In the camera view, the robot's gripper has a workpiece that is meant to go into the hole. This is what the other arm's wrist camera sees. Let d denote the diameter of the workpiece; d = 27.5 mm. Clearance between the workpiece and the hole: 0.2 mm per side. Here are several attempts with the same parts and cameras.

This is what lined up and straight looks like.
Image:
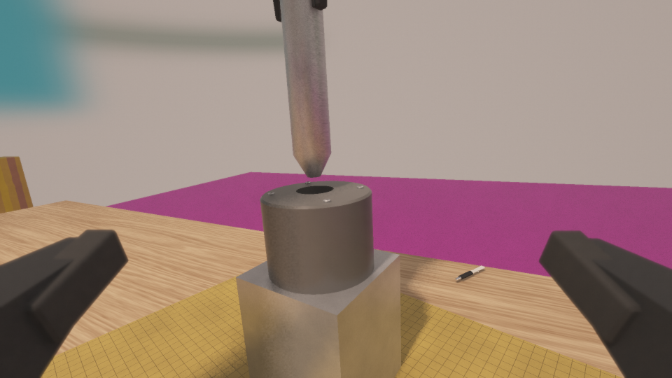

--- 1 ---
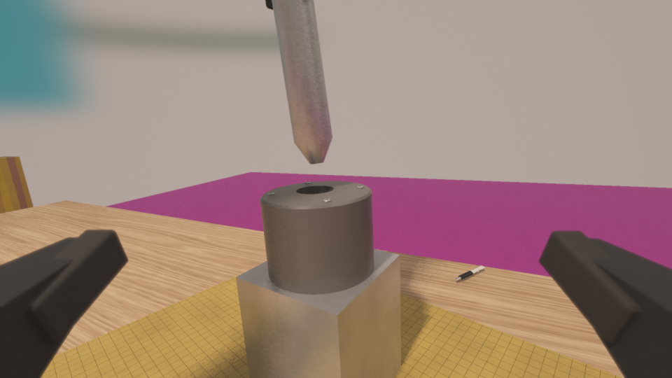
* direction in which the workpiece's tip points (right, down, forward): [0.14, 0.98, 0.16]

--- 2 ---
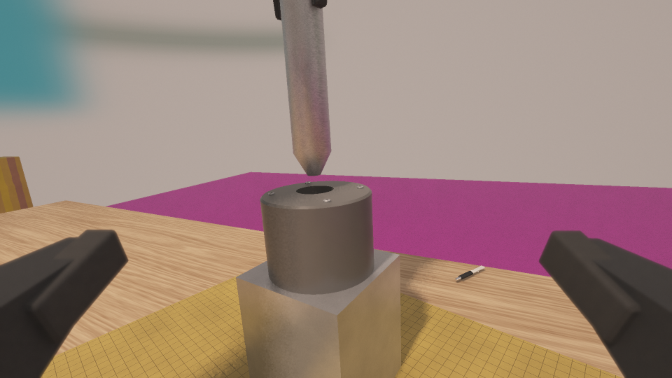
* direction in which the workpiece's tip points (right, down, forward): [0.06, 0.97, 0.21]

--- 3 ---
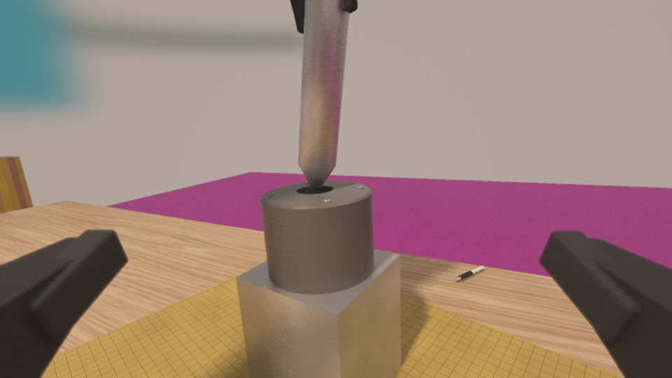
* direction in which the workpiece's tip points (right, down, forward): [-0.09, 0.93, 0.35]

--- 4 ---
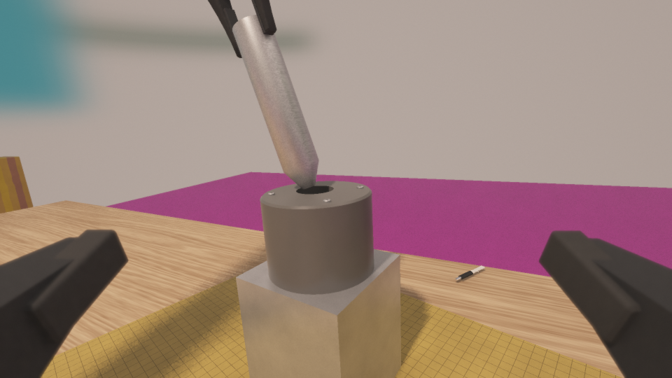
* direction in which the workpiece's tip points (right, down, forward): [0.33, 0.94, 0.08]

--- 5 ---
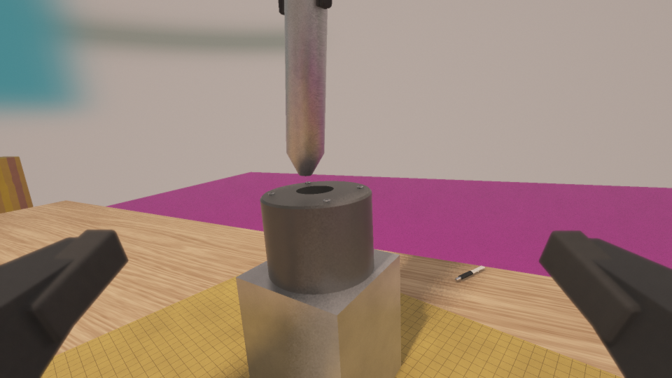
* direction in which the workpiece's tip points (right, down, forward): [-0.03, 0.96, 0.28]

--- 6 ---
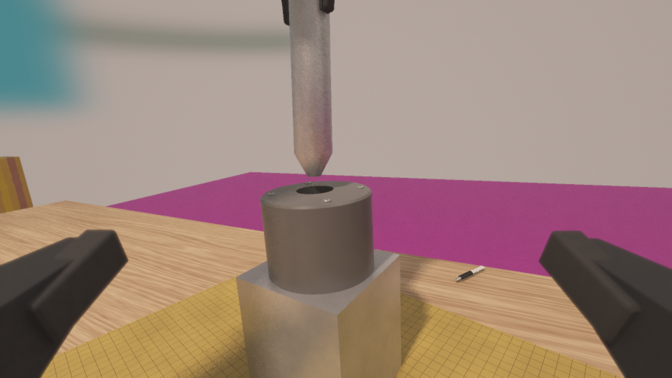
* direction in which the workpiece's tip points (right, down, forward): [0.02, 0.99, 0.12]

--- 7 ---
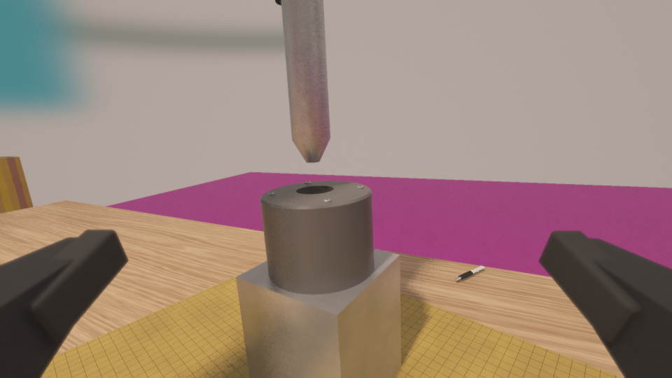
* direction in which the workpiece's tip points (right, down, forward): [0.05, 0.98, 0.21]
